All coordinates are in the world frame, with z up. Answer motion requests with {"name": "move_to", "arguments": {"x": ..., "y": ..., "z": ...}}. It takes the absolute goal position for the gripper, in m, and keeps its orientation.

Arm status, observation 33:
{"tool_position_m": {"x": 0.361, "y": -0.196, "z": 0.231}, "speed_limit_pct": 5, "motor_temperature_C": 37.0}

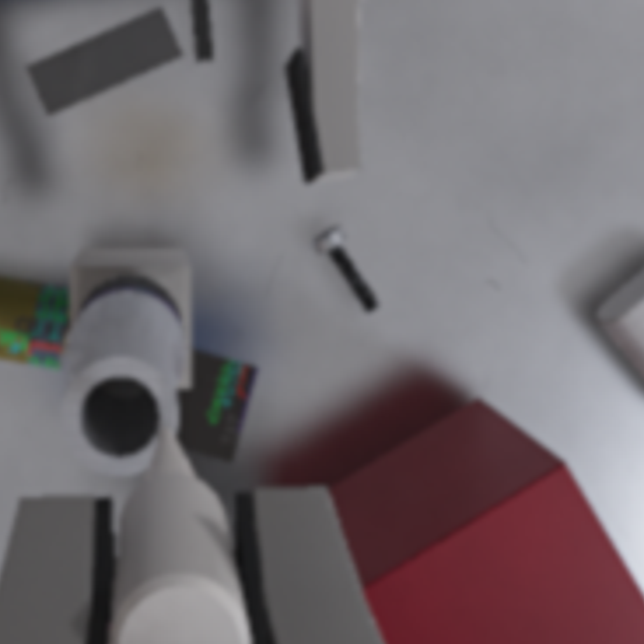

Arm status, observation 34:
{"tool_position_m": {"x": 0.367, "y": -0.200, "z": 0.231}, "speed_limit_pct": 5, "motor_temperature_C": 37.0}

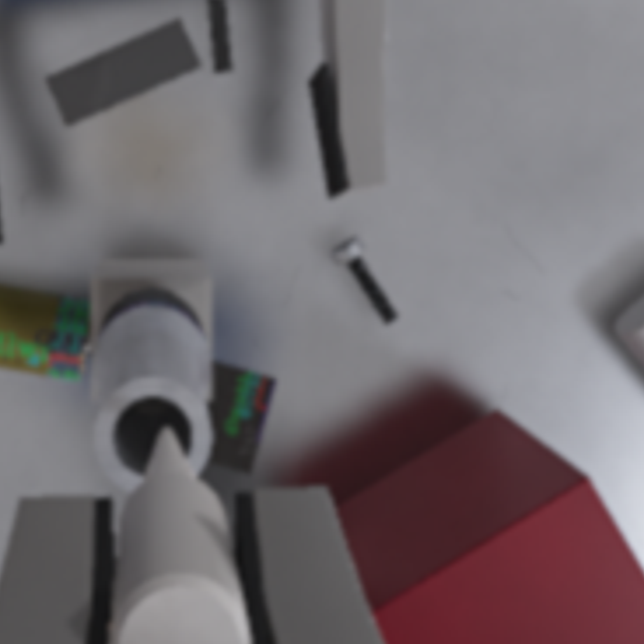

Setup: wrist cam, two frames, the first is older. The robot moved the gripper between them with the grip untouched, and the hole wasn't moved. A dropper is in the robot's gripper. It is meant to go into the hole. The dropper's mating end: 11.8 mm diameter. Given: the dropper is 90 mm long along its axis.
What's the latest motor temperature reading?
37.0 C

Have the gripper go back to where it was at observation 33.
{"name": "move_to", "arguments": {"x": 0.361, "y": -0.196, "z": 0.231}}

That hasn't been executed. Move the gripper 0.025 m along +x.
{"name": "move_to", "arguments": {"x": 0.392, "y": -0.200, "z": 0.231}}
